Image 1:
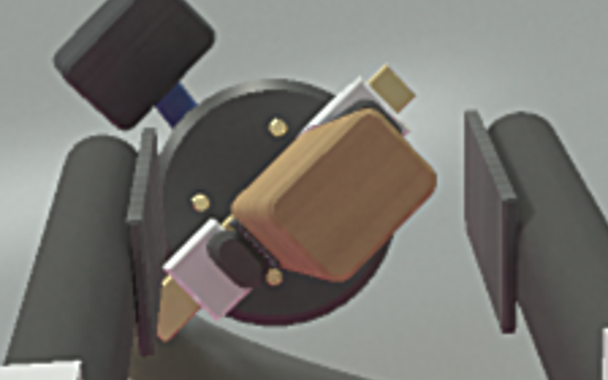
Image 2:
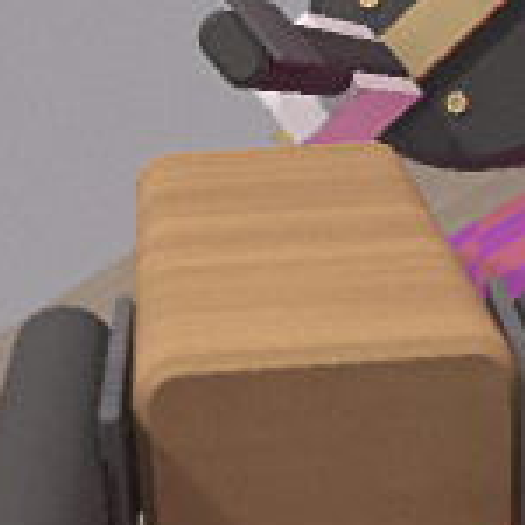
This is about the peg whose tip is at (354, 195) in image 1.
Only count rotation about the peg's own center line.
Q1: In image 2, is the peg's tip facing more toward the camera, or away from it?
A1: away
